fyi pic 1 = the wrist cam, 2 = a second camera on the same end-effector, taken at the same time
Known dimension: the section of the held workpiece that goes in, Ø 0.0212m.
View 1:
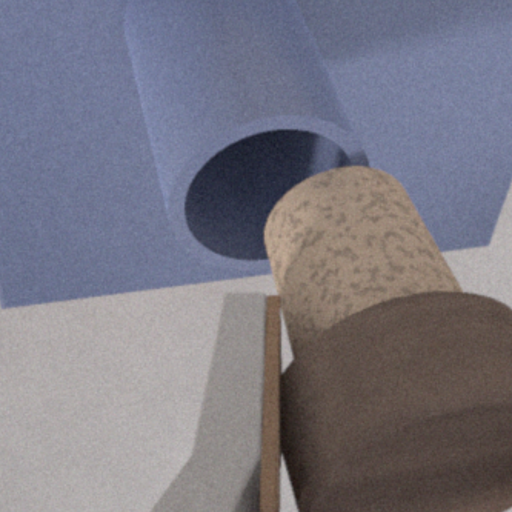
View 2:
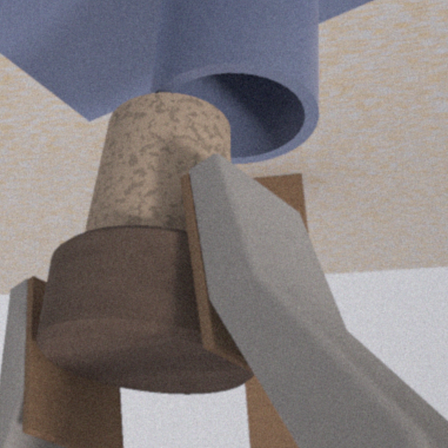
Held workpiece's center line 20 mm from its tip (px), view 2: (156, 242)
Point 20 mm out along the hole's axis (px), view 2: (223, 233)
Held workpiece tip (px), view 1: (337, 223)
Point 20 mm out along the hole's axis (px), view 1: (313, 321)
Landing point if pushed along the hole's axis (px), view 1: (333, 215)
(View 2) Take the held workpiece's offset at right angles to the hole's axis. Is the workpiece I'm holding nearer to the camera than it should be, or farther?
It's farther than it should be.
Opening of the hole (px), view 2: (230, 118)
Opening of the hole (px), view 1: (271, 199)
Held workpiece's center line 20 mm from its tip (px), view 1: (385, 344)
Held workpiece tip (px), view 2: (168, 130)
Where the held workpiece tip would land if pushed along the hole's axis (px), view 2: (169, 122)
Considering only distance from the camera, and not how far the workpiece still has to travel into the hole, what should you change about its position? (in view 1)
Move it closer to the camera
